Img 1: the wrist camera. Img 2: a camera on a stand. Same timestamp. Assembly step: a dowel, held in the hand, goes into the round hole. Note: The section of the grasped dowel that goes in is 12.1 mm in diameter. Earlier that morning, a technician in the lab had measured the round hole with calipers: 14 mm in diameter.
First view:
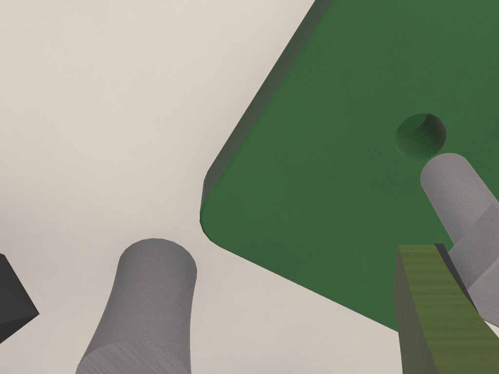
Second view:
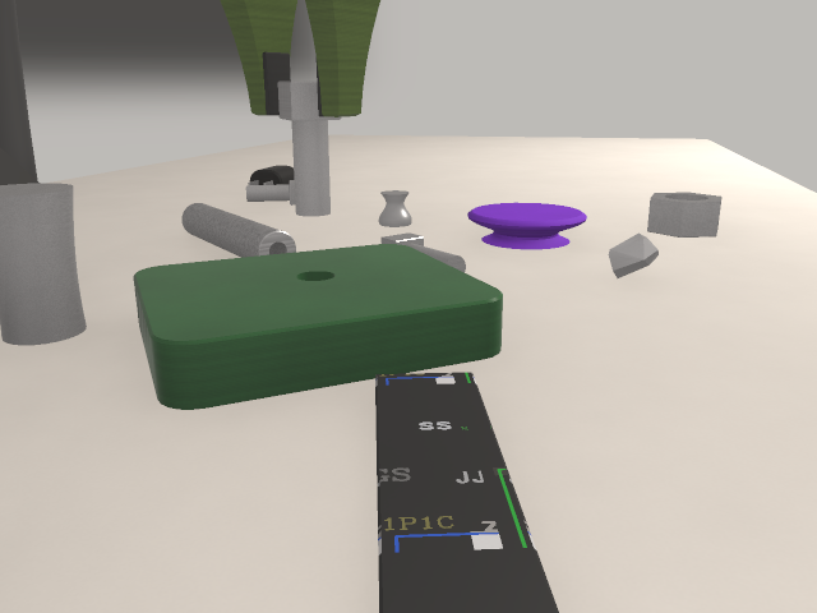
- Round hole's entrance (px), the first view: [420, 137]
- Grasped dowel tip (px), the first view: [445, 175]
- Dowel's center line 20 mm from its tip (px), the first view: [474, 220]
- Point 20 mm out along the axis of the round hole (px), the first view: [441, 171]
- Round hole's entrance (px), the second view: [315, 275]
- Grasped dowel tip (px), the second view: [313, 213]
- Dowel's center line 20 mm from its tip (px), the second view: [311, 155]
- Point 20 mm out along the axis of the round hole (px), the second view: [313, 220]
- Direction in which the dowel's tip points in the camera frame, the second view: [0.00, 0.96, 0.29]
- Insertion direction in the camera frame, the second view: [0.01, 0.96, 0.29]
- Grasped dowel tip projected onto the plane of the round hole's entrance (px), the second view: [316, 275]
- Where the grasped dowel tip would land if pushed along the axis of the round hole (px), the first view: [421, 137]

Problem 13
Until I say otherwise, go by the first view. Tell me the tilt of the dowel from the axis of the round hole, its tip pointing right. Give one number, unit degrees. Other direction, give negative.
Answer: 0
